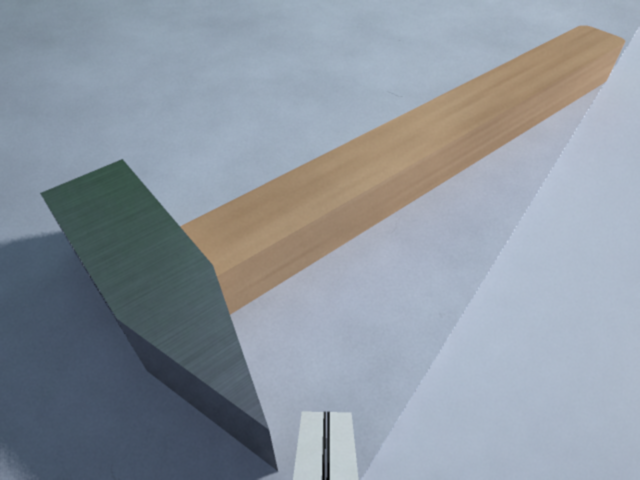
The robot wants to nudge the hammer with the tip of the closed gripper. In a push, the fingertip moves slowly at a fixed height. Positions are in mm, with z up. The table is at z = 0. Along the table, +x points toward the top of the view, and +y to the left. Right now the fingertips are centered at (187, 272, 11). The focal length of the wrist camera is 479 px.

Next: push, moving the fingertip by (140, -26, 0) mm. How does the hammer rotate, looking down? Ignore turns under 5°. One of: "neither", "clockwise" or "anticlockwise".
anticlockwise
